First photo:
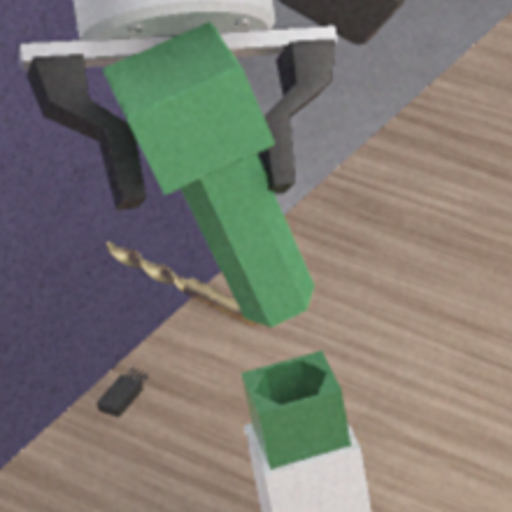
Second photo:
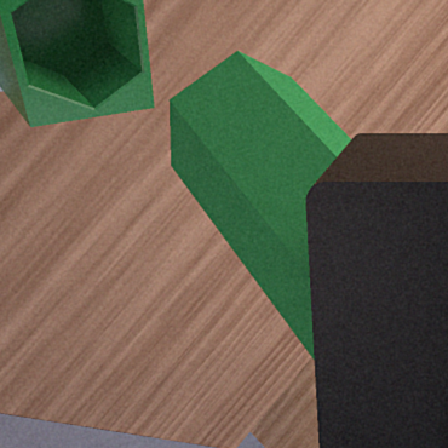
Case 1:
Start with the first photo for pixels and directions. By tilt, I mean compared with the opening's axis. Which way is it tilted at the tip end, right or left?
right
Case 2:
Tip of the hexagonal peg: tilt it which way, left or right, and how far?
11° to the left
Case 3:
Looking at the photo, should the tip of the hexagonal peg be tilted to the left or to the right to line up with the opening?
To the left.
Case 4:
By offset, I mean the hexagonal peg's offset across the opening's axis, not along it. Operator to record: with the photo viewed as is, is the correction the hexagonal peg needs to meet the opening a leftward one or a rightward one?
Leftward
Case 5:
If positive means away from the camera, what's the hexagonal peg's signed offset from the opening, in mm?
-10.5 mm
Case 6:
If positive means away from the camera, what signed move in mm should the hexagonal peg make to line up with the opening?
+10.5 mm
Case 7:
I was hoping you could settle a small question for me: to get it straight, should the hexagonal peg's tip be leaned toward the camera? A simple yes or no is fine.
Yes
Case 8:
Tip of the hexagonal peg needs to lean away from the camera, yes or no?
No
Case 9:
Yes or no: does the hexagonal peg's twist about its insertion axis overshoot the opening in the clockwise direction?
No
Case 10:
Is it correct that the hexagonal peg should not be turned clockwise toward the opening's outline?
No
